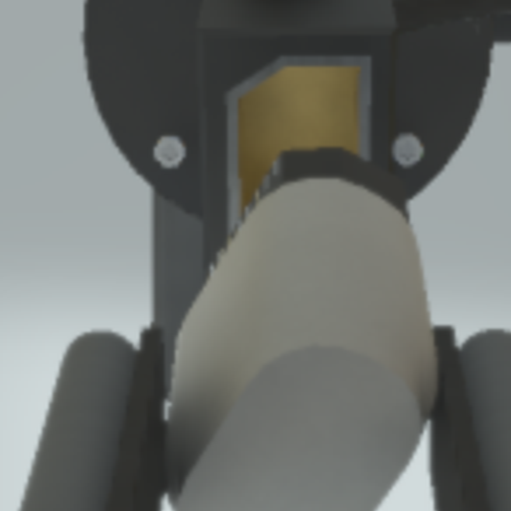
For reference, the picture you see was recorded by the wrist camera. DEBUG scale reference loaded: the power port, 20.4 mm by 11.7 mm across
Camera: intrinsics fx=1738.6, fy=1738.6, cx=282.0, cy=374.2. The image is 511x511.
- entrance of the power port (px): [298, 168]
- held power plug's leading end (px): [296, 238]
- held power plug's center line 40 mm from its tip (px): [298, 466]
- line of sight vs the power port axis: 19 degrees
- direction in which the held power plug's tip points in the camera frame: [0.00, -0.47, 0.88]
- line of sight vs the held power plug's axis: 24 degrees
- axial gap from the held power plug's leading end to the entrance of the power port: 0.013 m
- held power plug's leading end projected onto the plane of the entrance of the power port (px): [296, 189]
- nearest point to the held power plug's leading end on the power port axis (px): [298, 216]
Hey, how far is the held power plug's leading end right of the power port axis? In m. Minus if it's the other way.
0.000
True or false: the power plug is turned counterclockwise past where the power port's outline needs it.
False
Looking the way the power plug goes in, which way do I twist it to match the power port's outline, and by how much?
Counterclockwise, 30°
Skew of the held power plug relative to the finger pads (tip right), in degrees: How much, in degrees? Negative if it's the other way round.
0
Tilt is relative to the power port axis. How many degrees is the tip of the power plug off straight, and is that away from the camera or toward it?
3°, toward the camera
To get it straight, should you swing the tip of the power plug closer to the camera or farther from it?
farther
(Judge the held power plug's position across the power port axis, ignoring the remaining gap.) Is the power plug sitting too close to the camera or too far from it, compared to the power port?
Too far
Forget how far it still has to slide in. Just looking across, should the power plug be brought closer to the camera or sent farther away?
closer
